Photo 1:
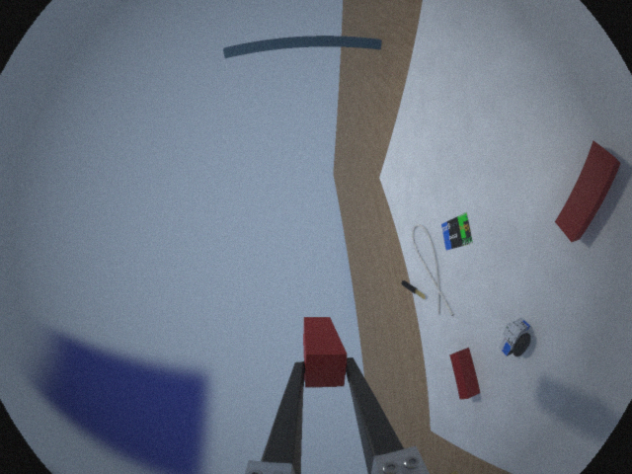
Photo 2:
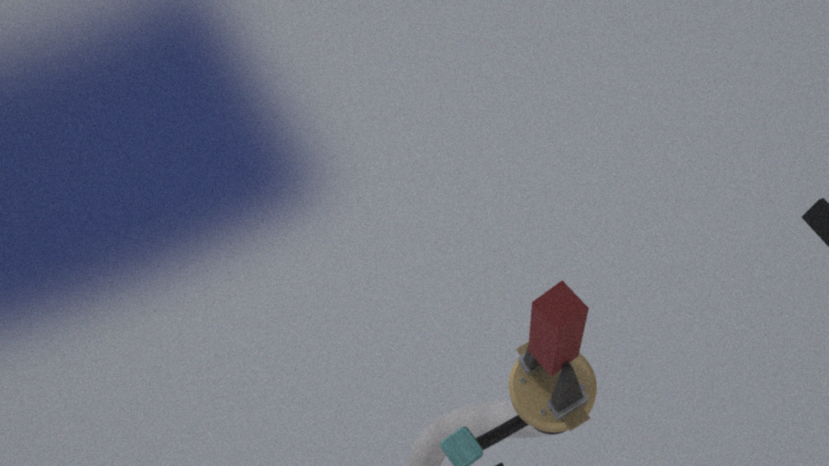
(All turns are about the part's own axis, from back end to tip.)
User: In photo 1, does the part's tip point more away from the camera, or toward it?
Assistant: away
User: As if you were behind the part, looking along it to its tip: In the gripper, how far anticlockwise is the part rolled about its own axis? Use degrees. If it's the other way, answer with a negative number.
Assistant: -6.9
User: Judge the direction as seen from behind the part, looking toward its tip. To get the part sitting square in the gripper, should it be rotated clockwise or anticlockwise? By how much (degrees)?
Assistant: anticlockwise, 6.9°
